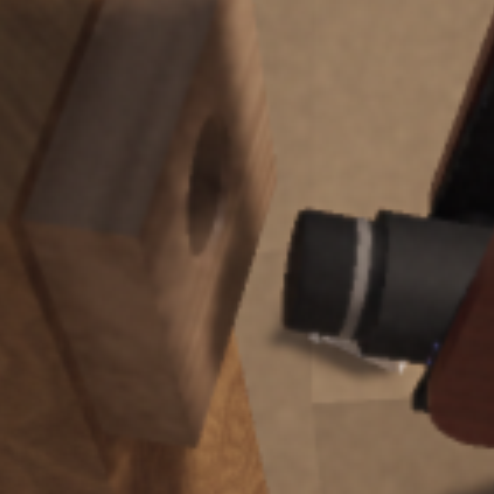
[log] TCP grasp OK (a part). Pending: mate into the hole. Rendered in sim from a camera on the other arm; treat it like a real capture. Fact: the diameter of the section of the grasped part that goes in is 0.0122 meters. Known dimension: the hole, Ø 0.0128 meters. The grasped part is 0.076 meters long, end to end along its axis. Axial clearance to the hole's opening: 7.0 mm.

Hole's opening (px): [209, 189]
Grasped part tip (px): [292, 269]
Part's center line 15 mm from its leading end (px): [435, 293]
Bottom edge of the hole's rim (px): [201, 258]
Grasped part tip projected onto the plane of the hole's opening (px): [225, 258]
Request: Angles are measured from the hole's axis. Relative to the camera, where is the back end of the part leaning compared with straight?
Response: Away from the camera
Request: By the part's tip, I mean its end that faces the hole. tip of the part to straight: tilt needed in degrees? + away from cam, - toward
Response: +19°
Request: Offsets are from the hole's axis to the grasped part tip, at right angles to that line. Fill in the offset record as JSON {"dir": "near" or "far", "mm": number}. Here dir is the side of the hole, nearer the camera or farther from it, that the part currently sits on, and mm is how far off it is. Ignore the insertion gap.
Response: {"dir": "far", "mm": 8.8}
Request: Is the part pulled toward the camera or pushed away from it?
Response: pushed
